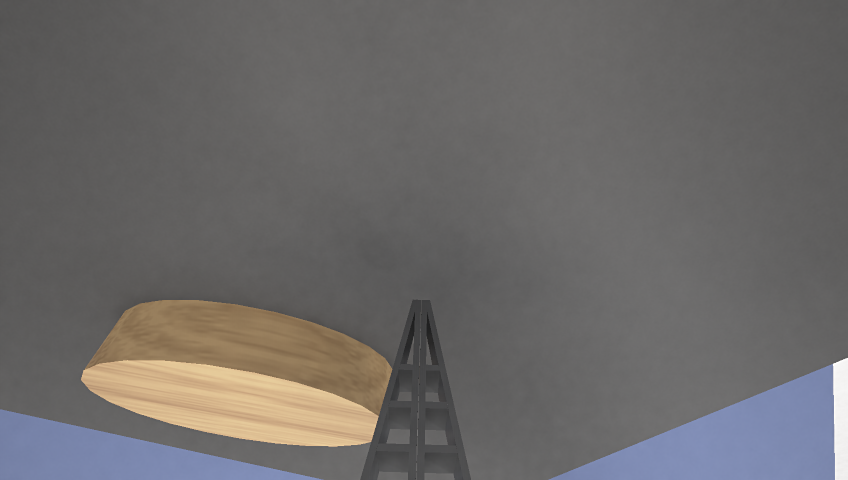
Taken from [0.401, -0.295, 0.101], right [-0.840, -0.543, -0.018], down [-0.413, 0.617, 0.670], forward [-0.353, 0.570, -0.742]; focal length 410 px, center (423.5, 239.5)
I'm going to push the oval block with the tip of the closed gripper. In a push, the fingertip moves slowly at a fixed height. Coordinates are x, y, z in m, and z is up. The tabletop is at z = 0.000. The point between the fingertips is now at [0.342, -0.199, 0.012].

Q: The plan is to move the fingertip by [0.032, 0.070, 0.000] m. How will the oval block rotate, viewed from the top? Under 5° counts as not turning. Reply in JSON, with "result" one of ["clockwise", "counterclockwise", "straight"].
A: {"result": "straight"}

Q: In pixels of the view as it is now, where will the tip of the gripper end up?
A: [266, 371]

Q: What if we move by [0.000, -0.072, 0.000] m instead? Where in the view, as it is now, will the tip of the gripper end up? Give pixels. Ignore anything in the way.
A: [579, 159]

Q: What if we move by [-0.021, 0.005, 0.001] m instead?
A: [461, 340]

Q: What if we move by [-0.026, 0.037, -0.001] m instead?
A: [424, 375]

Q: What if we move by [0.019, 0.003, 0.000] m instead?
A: [368, 295]

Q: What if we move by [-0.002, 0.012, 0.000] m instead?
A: [408, 329]
